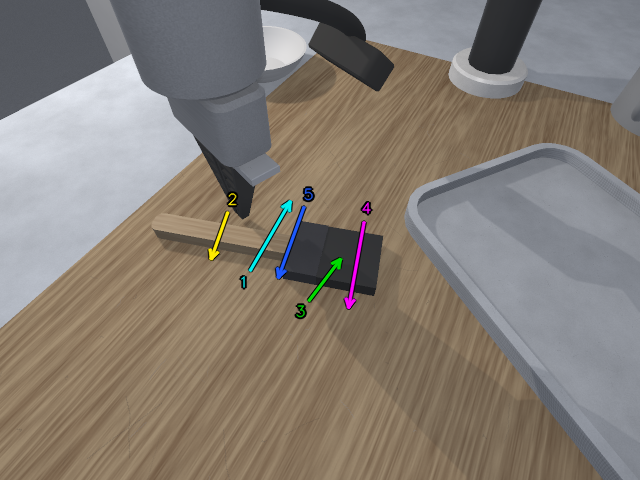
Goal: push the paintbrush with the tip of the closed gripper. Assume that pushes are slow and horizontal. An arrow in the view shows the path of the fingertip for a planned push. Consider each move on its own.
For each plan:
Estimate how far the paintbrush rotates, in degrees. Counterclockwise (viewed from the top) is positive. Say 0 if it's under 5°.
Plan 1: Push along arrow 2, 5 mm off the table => 22
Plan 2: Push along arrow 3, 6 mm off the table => 17
